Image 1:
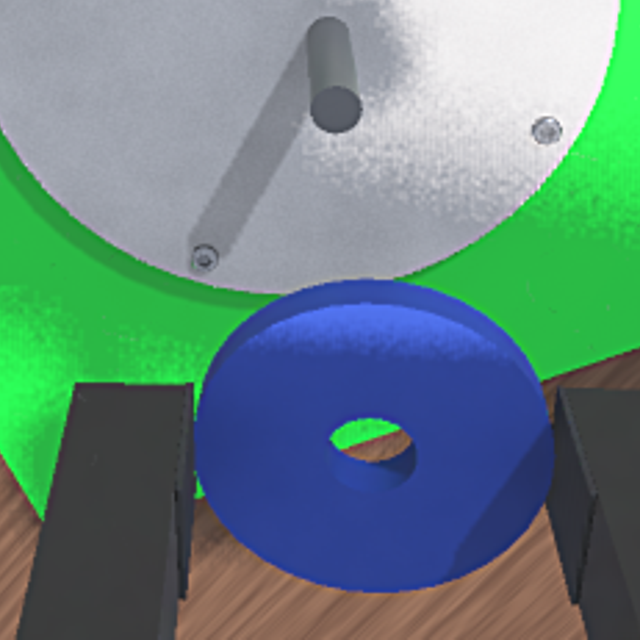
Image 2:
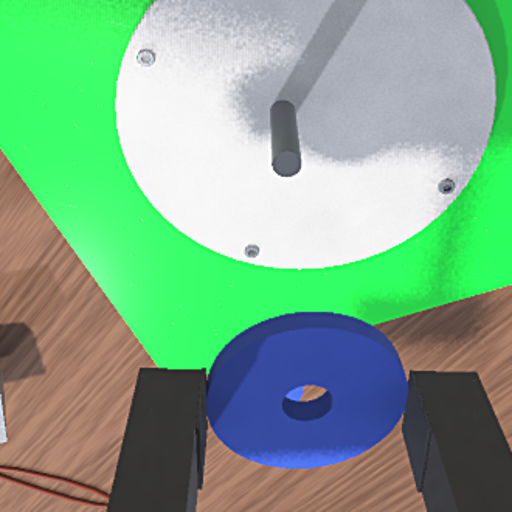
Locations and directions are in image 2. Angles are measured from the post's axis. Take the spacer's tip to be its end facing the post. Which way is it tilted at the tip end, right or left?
left

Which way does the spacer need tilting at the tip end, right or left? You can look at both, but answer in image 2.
Right

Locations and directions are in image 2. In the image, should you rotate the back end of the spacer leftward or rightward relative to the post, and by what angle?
Leftward, 4°
